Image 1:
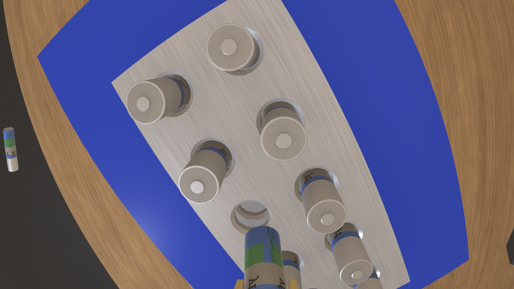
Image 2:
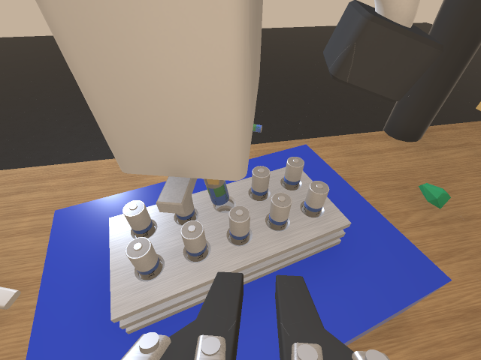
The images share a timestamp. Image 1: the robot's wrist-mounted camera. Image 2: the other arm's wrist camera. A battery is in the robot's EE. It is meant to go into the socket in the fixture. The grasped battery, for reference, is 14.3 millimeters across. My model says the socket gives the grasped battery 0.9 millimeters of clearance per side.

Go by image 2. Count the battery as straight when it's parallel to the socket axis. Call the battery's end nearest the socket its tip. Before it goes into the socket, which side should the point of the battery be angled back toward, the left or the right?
It should be angled back toward the left.

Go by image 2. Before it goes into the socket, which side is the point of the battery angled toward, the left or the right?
It's angled toward the right.

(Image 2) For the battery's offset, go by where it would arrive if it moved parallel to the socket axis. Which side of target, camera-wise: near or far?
Near.
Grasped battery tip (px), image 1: (262, 238)
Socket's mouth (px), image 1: (251, 218)
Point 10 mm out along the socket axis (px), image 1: (250, 231)
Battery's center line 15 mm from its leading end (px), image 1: (263, 265)
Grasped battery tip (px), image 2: (220, 198)
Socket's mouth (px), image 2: (224, 203)
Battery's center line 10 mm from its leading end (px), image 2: (217, 190)
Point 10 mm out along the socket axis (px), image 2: (224, 195)
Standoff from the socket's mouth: 12.1 mm
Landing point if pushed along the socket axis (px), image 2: (221, 208)
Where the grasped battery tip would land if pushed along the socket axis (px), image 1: (262, 222)
